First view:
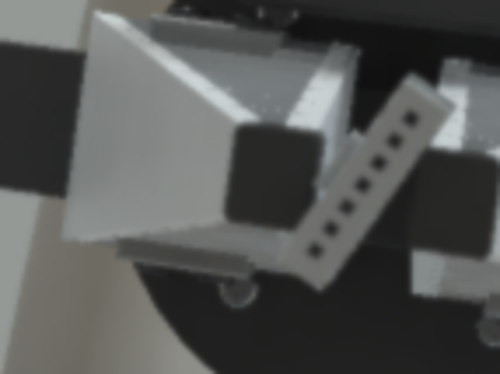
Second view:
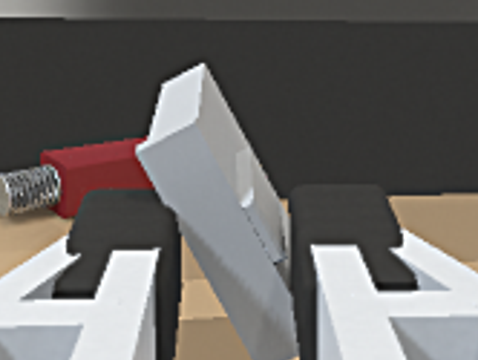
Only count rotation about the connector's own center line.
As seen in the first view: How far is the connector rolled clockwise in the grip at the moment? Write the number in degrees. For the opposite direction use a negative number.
+27

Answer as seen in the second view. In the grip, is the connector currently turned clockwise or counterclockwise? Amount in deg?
27° counterclockwise

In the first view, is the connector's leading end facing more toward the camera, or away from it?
toward

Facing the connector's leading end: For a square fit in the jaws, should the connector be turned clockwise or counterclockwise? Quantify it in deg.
27° counterclockwise
